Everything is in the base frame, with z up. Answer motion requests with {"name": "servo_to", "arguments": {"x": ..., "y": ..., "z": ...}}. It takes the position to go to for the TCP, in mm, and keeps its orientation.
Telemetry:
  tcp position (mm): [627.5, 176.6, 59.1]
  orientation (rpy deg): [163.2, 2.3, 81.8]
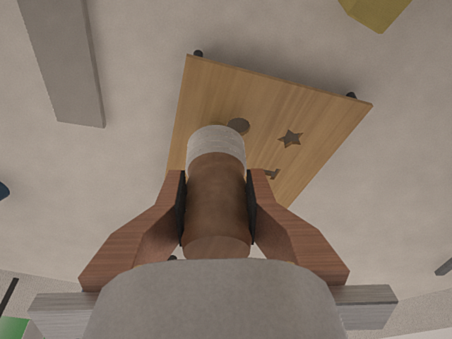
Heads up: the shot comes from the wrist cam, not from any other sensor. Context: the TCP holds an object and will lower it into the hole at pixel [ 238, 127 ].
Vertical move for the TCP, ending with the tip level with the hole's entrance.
{"name": "servo_to", "arguments": {"x": 627.5, "y": 176.6, "z": 58.0}}
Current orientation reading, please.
[163.2, 2.3, 81.8]
